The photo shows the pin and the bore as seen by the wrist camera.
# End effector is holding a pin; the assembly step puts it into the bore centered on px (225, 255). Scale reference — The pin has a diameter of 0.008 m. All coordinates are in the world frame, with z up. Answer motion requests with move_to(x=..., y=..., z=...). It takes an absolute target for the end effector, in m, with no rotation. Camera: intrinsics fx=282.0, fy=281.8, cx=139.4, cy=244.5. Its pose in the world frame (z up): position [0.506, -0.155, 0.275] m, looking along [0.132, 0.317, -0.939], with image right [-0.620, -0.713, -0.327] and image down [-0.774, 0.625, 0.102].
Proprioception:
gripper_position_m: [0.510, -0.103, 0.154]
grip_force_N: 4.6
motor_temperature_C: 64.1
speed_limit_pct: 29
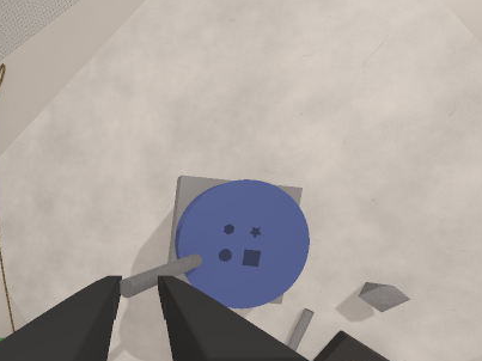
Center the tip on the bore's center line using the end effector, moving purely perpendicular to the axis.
move_to(x=0.500, y=-0.118, z=0.148)

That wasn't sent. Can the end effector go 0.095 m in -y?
move_to(x=0.510, y=-0.198, z=0.154)
